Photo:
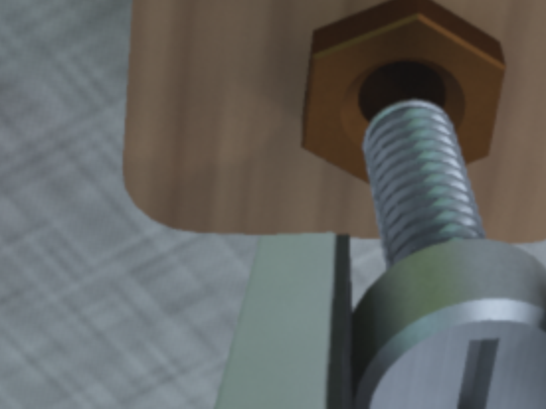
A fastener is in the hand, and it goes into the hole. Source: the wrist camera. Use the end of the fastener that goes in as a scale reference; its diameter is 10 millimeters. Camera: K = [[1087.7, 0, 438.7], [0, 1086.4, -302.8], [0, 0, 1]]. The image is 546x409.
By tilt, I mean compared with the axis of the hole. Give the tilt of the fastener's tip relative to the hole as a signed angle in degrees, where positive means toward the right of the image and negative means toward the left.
-6°
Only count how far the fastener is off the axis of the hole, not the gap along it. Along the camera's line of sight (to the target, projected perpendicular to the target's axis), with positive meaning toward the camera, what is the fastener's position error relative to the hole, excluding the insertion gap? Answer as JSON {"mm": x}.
{"mm": 2.2}
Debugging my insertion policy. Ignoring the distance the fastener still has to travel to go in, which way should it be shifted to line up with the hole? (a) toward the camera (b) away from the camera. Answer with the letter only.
b
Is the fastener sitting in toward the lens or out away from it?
in
